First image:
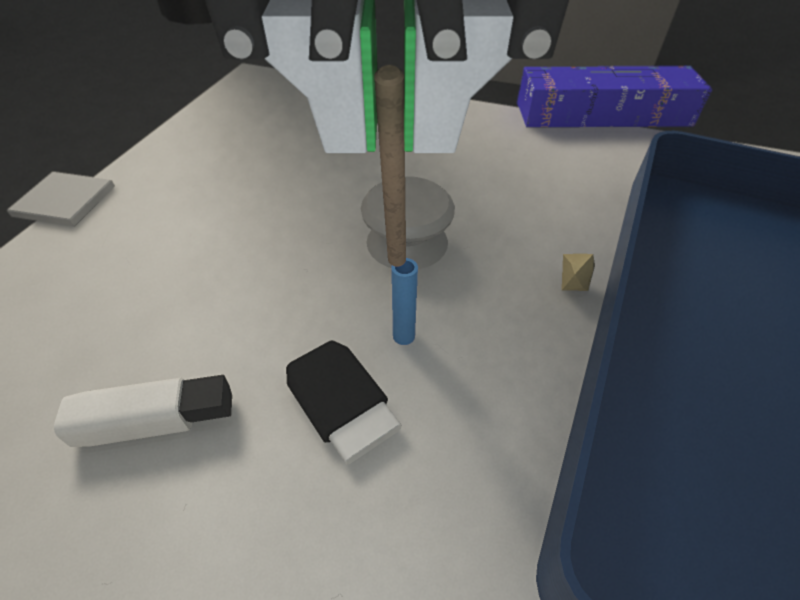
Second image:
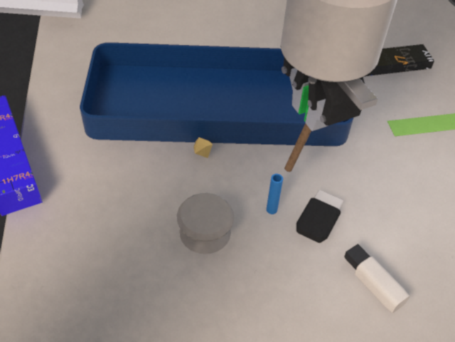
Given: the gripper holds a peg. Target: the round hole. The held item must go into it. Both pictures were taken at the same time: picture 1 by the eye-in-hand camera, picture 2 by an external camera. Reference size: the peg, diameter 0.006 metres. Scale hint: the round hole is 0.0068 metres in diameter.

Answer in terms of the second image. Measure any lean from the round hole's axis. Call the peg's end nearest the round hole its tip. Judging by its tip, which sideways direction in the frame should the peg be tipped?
Right
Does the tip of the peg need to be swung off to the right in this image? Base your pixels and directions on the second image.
Yes.
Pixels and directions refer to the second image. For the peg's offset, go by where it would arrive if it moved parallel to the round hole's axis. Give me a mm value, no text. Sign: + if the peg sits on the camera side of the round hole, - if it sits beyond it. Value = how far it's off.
-2
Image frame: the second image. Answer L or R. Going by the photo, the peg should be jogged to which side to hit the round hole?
L
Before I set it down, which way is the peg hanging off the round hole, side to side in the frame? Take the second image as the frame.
Right
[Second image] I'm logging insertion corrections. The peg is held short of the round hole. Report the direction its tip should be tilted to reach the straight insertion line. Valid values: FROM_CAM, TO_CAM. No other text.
FROM_CAM
